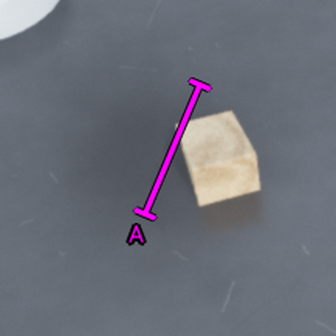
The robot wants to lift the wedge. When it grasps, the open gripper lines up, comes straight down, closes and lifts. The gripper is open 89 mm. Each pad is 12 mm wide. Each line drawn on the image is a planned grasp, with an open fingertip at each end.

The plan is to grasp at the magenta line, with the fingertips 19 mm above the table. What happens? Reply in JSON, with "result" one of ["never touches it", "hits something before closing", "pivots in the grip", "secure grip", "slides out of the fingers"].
{"result": "never touches it"}
